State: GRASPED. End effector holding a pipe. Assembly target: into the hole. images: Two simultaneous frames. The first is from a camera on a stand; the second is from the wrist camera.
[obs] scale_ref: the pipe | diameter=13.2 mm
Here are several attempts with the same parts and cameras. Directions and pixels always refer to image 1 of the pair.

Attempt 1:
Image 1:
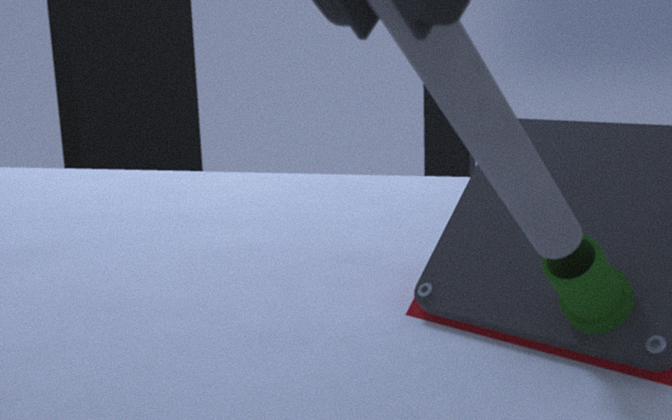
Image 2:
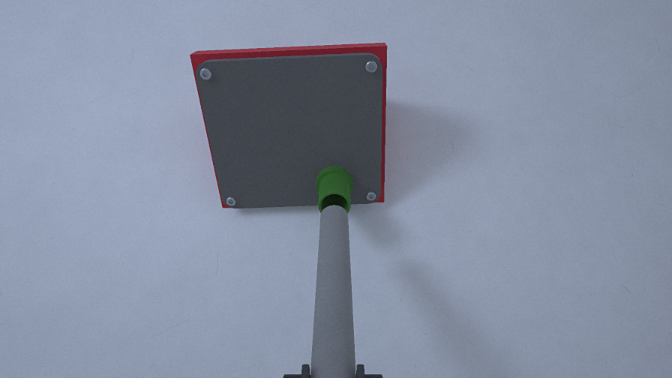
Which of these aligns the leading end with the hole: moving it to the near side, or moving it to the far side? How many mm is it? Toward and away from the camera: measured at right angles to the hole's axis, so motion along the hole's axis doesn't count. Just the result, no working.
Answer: 0.0 mm
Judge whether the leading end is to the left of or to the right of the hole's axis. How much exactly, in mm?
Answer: 0.0 mm
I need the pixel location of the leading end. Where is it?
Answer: [557, 237]

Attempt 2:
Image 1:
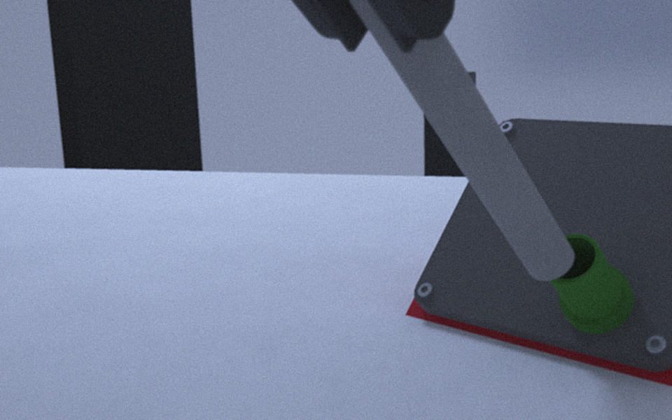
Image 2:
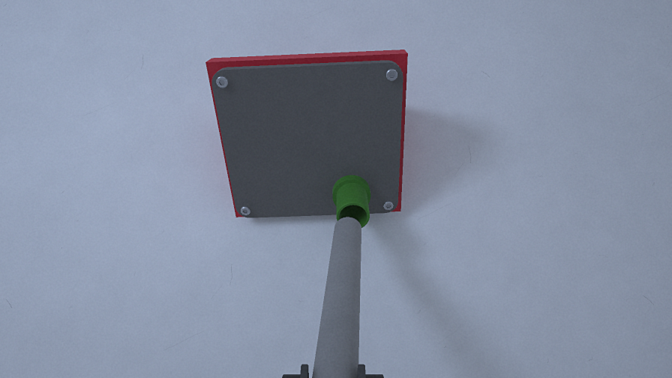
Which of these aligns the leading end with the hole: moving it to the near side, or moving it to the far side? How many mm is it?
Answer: far side, 0.8 mm
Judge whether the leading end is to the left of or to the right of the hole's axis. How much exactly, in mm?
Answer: left, 5.0 mm
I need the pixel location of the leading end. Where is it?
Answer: [550, 261]

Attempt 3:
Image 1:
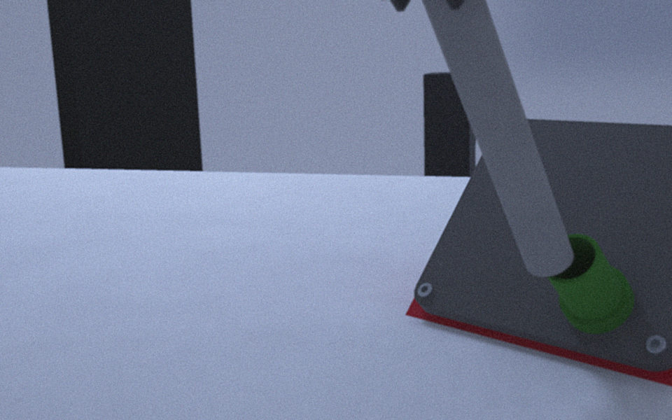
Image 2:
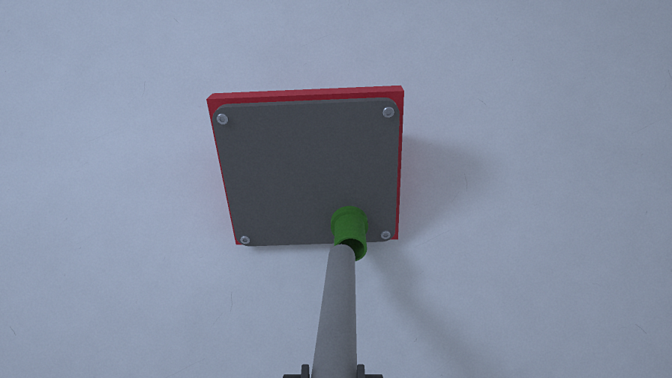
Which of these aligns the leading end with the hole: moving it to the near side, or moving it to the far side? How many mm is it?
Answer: near side, 1.6 mm
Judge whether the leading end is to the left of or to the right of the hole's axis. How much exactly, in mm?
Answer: left, 5.1 mm
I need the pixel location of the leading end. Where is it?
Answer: [549, 260]

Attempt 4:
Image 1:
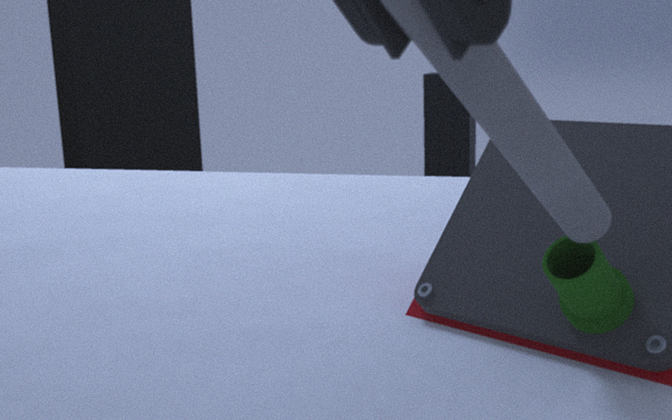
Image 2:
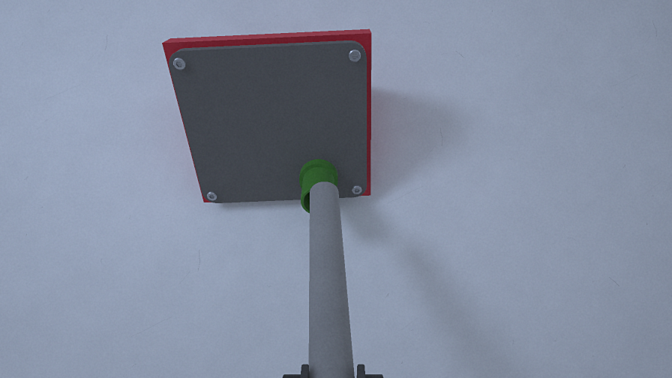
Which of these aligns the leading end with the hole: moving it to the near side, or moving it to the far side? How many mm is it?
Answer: near side, 3.4 mm
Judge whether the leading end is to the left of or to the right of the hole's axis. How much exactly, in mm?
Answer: right, 8.8 mm
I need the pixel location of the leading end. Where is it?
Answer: [587, 221]
